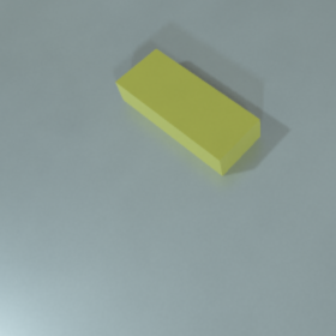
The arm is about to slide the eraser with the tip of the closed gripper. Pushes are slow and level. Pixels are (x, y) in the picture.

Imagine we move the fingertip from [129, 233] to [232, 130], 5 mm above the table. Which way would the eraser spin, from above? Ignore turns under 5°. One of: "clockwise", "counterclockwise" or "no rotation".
counterclockwise
